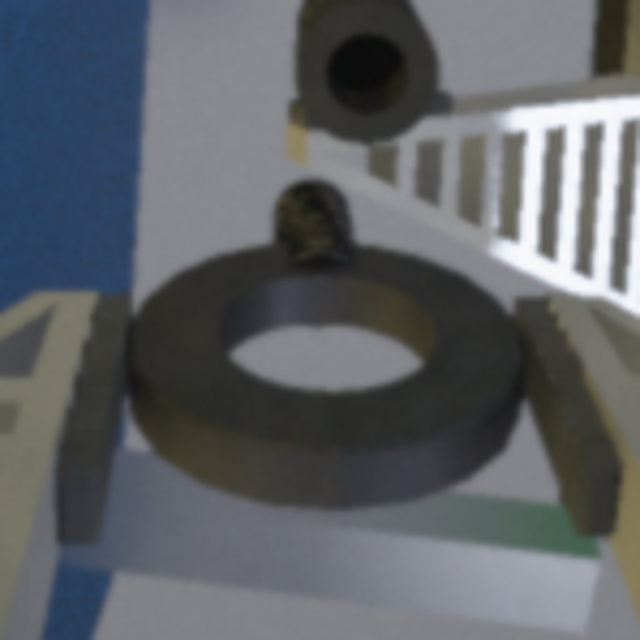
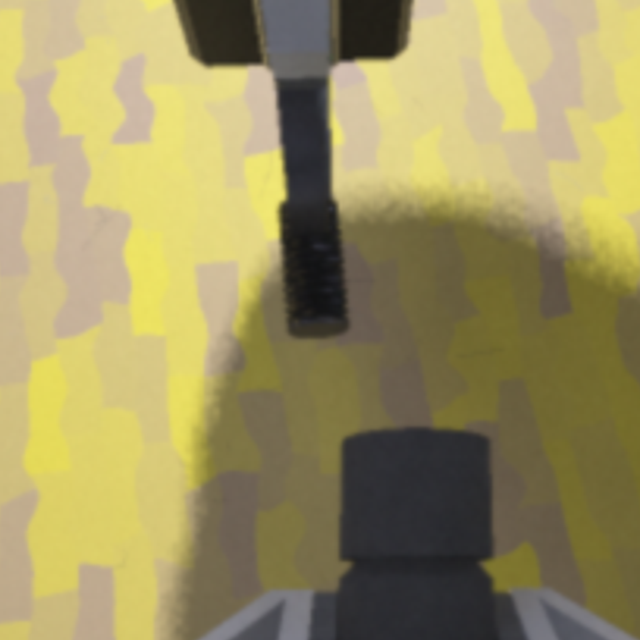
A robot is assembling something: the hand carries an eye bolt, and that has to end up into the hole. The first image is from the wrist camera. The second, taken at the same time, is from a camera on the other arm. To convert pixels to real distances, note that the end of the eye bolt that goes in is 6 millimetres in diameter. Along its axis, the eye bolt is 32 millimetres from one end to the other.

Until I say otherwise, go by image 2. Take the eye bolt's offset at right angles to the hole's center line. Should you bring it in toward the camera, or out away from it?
In toward the camera
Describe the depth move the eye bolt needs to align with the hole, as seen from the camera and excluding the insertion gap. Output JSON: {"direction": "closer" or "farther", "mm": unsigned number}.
{"direction": "closer", "mm": 4}
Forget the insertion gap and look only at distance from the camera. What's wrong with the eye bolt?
Too far from the camera.
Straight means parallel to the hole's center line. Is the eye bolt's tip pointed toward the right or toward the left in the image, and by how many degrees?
Toward the right, 6°
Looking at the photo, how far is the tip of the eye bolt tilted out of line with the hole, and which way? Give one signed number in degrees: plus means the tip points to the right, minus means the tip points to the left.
6°
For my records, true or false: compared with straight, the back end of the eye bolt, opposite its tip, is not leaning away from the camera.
True
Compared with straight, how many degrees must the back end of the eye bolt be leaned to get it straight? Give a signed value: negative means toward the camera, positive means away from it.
+3°
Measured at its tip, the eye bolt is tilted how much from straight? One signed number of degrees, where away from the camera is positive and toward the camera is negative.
+3°
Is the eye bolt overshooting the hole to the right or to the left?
left
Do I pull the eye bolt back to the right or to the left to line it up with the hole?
right
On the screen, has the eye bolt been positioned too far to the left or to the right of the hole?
It has been positioned too far to the left.
